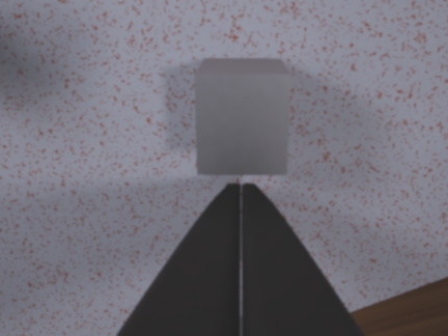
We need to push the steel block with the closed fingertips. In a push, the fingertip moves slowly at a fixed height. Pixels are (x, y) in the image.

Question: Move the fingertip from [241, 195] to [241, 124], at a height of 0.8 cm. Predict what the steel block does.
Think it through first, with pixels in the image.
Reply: In the image, it goes mostly up.
The center of mass is at [242, 111]. Projected to the push's height, it's at [242, 106].
The push's line passes through the center of mass.
Pushing up, through the center of mass, slides it with almost no turn.
Answer: It slides along with almost no turn.
